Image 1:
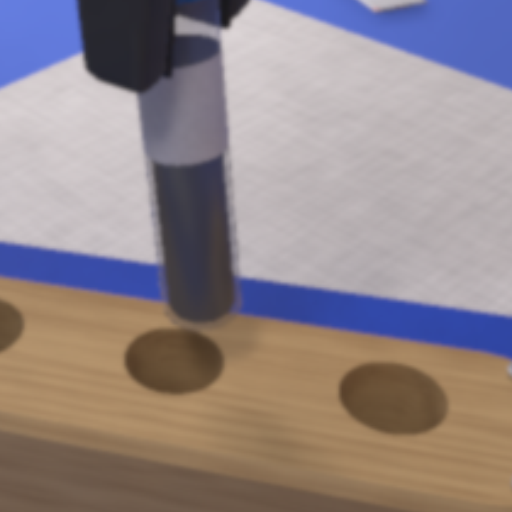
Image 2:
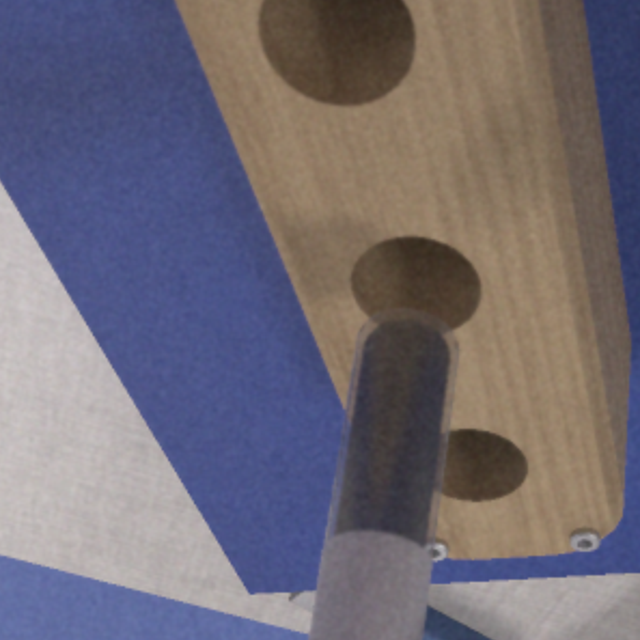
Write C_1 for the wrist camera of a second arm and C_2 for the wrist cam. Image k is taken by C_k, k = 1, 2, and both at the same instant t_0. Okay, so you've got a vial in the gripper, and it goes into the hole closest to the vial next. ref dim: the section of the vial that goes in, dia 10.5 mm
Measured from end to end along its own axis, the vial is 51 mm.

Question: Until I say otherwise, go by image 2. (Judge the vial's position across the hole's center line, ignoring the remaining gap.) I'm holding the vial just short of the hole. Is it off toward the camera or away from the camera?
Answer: It's off toward the camera.
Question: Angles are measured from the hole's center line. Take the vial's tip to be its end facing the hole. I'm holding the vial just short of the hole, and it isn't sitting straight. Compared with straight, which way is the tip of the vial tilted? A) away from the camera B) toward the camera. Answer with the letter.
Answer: B
